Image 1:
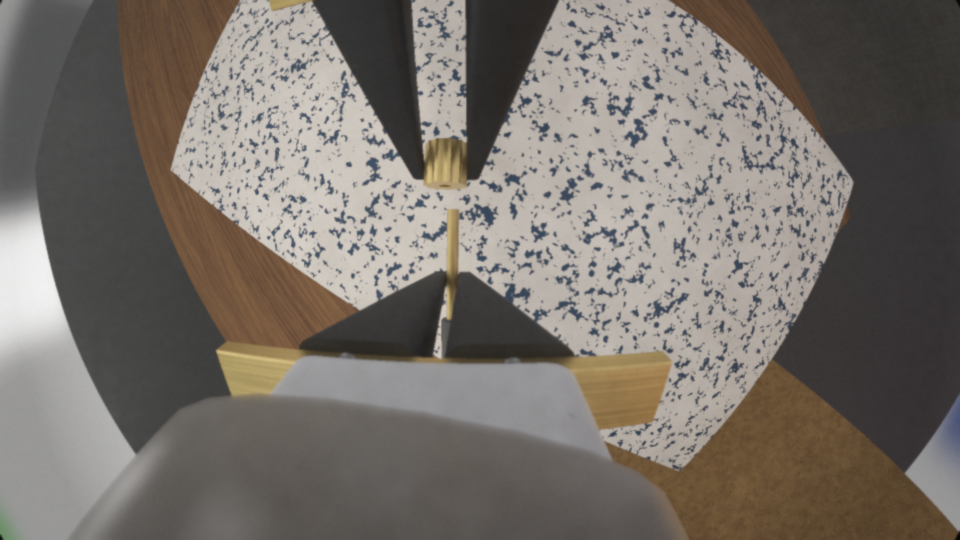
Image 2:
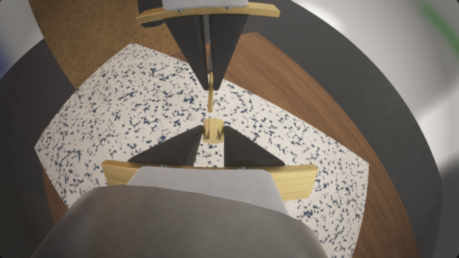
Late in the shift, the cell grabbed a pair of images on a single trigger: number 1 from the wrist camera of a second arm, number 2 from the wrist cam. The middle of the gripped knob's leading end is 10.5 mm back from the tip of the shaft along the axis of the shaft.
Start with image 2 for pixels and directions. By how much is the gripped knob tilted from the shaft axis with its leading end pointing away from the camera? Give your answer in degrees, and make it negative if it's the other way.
-2
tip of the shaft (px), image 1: x=453, y=209
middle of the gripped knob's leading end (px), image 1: x=445, y=186
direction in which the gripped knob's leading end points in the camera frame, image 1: [-0.03, 1.00, 0.04]
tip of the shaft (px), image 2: x=210, y=111
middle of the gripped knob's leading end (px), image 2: x=213, y=121
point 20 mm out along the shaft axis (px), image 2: x=209, y=130
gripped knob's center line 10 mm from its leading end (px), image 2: x=213, y=131
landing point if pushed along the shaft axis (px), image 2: x=214, y=111
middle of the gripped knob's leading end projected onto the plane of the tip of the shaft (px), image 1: x=444, y=209
